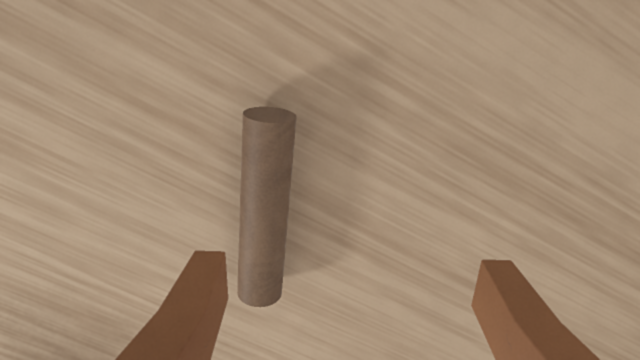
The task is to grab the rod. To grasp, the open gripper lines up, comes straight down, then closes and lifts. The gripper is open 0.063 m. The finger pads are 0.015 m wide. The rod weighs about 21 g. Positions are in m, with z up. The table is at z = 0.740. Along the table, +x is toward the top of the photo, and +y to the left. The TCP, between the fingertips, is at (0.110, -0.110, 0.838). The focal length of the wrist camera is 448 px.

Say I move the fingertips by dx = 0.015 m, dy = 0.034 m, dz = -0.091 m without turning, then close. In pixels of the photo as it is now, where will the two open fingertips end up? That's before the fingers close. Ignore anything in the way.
(184, 113) and (333, 118)

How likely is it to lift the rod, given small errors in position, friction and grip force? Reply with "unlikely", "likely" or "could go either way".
likely
